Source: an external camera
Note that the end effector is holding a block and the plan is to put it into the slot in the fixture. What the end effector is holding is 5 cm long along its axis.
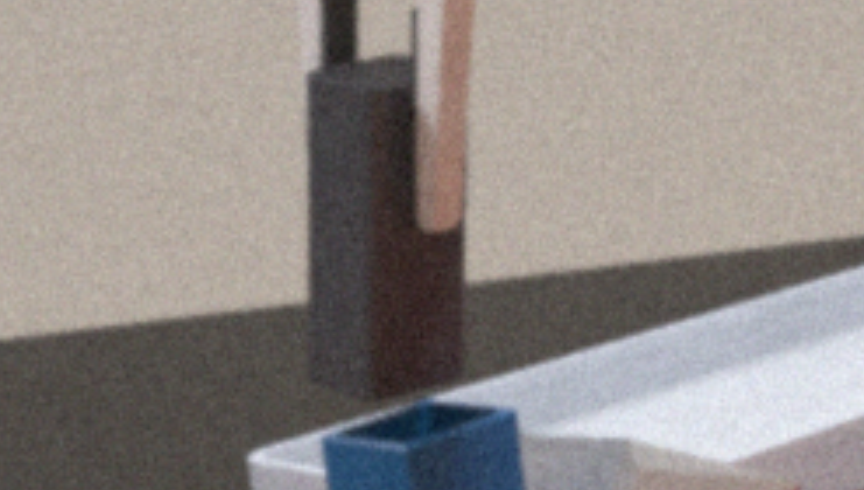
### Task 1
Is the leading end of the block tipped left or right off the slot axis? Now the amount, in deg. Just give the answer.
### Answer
left, 6.8°
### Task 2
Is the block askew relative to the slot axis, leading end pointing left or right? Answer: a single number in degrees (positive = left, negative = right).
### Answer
6.8
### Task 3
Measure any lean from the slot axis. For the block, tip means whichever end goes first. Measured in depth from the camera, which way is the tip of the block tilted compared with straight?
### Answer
Away from the camera
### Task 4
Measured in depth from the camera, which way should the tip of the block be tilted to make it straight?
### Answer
Toward the camera
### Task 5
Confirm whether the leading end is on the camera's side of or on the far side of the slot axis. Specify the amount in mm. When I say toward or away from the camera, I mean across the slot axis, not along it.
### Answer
Can't tell exactly from this view: probably between 0 mm and 11 mm to the far side. A closer look or another angle would help.
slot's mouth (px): (418,422)
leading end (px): (386,377)
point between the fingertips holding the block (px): (383,212)
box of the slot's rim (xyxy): [329, 401, 507, 444]
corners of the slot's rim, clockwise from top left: (329,434), (428,401), (507,410), (409,444)
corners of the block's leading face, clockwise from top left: (300,380), (396,351), (471,374), (375,404)
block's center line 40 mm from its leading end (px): (387,131)
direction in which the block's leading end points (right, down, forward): [-0.04, 0.93, 0.36]
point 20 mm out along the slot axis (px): (404,299)
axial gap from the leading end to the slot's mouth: 7 mm
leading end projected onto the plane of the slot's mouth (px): (391,419)
